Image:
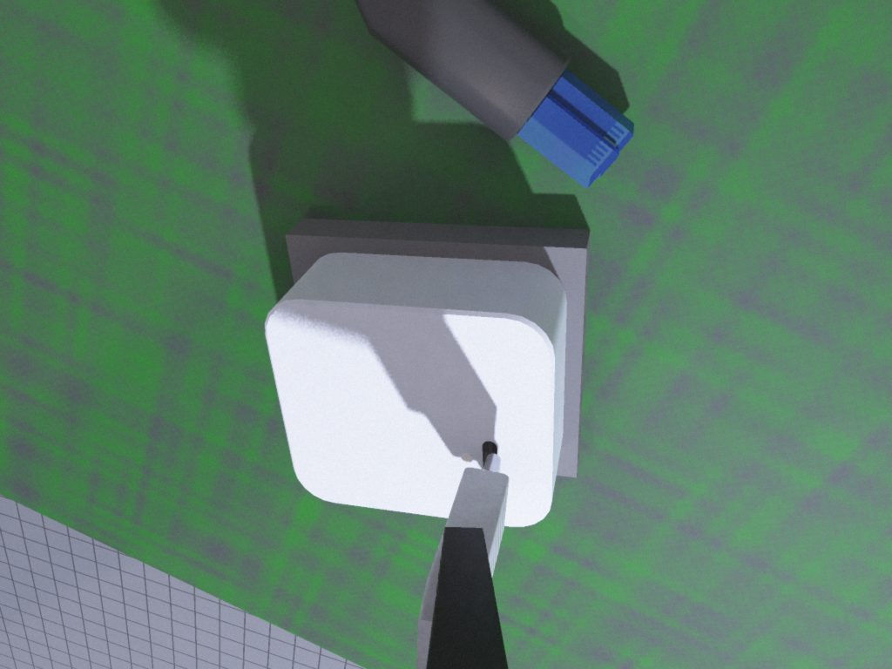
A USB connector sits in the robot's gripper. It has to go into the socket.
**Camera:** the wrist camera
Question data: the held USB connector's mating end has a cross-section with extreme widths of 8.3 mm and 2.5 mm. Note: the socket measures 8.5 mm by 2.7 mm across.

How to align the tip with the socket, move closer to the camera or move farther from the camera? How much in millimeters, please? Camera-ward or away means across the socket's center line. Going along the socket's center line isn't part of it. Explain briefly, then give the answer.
Tip at (492,470), socket at (490,459)
Gap along the axis ≈ 1.6 mm
Pushed straight in, it lands at (494,464)
Its miss has a component of 3.2 px farther from the camera
Scale that way ≈ 4.18 px/mm
Offset = 3.2 / 4.18 = 0.8 mm
Final answer: Closer, 0.8 mm
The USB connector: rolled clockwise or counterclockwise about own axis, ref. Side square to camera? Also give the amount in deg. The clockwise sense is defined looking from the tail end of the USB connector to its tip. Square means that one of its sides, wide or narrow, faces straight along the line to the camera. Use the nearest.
Counterclockwise, 8 degrees
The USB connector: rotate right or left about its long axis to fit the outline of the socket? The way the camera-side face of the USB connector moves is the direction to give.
Left
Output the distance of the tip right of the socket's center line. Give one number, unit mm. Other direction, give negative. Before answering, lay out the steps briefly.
Tip at (492,470), socket at (490,459)
Gap along the axis ≈ 1.6 mm
Pushed straight in, it lands at (494,464)
Its miss has a component of 5.6 px right
Scale that way ≈ 5.59 px/mm
Offset = 5.6 / 5.59 = 1.0 mm
Final answer: 1.0
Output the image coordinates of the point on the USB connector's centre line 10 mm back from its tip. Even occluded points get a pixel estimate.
(481,510)
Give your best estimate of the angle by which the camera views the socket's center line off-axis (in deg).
42 degrees
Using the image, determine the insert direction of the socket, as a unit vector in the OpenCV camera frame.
[0.23, -0.50, 0.84]
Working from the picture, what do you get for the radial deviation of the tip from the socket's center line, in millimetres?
1.3 mm
